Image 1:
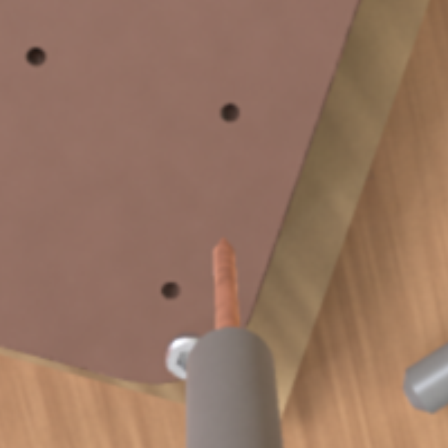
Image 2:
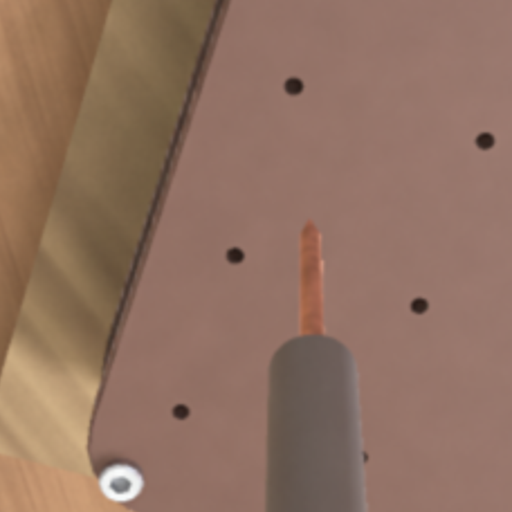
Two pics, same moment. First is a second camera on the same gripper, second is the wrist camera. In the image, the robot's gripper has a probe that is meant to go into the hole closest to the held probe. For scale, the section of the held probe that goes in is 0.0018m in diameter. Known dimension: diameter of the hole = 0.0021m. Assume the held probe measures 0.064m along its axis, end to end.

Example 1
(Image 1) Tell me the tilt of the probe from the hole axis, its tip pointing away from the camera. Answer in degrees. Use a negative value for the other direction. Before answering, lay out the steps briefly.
If it were straight, the probe would be seen about 26° from end-on
It's seen about 26° from end-on
Its rear end leans 26 - 26 = 0°
Answer: 0

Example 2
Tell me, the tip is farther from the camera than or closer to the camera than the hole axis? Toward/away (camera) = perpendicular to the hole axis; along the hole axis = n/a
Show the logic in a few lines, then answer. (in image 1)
Image 1: tip at (223, 238), hole at (230, 112)
Image 2: tip at (309, 220), hole at (293, 86)
Let g be the gap along the axis, d the offset away from image 1's camera, and s the offset to the right in image 1
s ≈ -1.5 mm
In image 1 it looks 10.8 mm out along the axis: 0.35 g + 0.93 d + 0.01 s = 10.8
In image 2 it looks 11.5 mm out along the axis: 0.43 g - 0.9 d + 0.06 s = 11.5
Solving: g = 28.7 mm, d = 0.8 mm
Answer: Farther

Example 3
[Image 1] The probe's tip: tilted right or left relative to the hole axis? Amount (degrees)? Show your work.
Tip at (223, 238)
20 mm back along its center line: (229, 360)
If it were straight, that would be at (229, 360)
The difference has a component of 0.0 px right
At about 13.58 px/mm, that's 0.0 / 13.58 = 0.0 mm
Its rear end leans asin(0.0 / 20) = 0° that way
Answer: 0 degrees

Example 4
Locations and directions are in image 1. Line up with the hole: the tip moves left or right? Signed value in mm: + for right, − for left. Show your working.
Tip at (223, 238), hole at (230, 112)
Gap along the axis ≈ 28.5 mm
Pushed straight in, it lands at (217, 120)
Its miss has a component of 13.5 px left
Scale that way ≈ 9.26 px/mm
Offset = 13.5 / 9.26 = 1.5 mm
Answer: 1.5

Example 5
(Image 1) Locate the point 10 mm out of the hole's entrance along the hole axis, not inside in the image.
(232, 148)

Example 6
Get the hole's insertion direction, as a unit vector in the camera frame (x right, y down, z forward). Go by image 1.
[-0.03, -0.20, 0.98]

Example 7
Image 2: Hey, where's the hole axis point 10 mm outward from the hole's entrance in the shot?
(293, 129)

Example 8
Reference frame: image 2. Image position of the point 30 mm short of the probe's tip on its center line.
(314, 457)

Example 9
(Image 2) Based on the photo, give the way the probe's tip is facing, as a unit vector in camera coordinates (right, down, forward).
[-0.01, -0.31, 0.95]

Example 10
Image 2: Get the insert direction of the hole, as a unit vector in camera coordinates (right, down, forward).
[-0.01, -0.31, 0.95]

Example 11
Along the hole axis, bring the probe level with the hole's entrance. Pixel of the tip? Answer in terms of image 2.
(307, 79)

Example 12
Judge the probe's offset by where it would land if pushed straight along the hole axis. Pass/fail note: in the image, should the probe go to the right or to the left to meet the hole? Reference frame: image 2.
To the left

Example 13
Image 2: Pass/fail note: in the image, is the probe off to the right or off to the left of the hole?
Off to the right

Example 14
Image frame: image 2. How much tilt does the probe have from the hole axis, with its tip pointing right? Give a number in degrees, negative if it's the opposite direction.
0

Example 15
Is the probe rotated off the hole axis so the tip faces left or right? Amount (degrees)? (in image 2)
0 degrees
